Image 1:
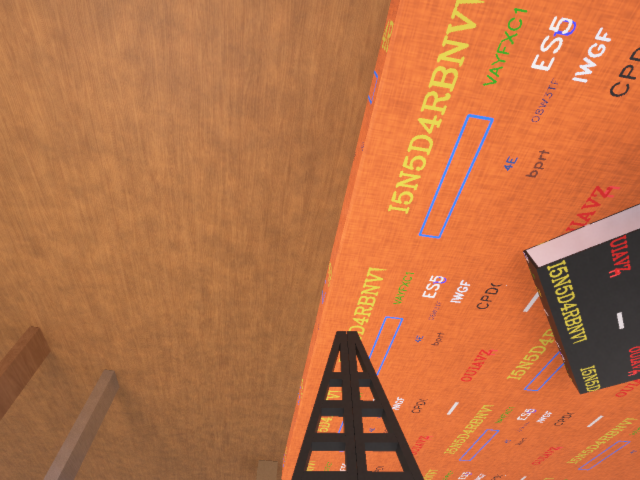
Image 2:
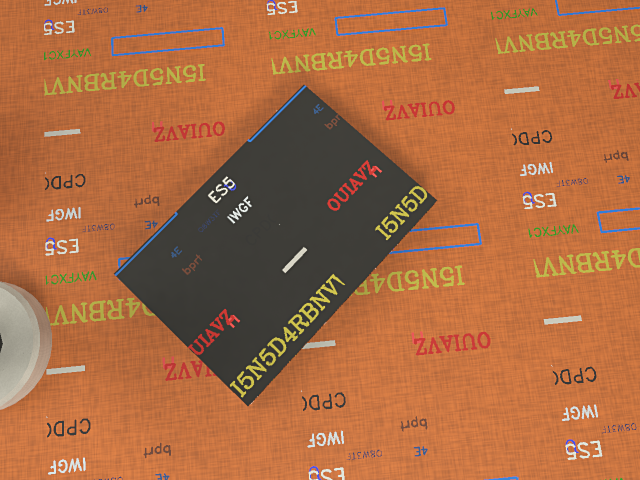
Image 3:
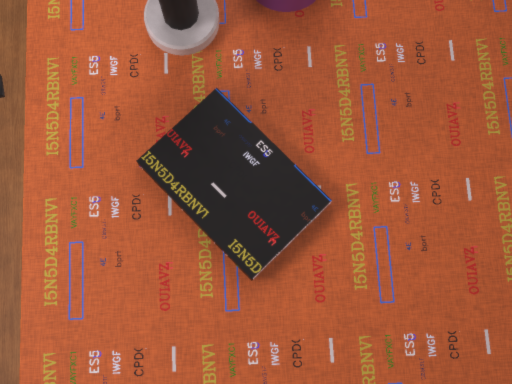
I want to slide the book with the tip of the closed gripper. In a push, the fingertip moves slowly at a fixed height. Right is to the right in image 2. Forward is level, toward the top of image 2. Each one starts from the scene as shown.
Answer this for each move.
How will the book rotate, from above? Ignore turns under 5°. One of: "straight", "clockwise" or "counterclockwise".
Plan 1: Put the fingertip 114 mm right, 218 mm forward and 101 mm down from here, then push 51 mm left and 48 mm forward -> counterclockwise
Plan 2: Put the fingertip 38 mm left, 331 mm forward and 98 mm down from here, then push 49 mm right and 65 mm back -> straight
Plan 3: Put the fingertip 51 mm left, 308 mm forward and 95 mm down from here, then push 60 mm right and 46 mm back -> straight
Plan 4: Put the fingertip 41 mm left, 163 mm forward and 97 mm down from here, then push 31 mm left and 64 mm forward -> clockwise
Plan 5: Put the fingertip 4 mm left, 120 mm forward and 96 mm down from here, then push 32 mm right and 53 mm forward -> straight
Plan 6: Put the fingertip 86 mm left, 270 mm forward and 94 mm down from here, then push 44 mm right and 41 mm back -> counterclockwise
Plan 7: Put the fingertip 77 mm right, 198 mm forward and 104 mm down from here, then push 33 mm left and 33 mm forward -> straight
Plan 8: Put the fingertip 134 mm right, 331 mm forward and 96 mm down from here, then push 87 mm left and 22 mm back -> counterclockwise
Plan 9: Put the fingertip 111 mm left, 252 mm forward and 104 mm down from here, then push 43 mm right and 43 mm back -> counterclockwise
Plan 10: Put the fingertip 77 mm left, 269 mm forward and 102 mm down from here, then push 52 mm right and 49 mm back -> counterclockwise
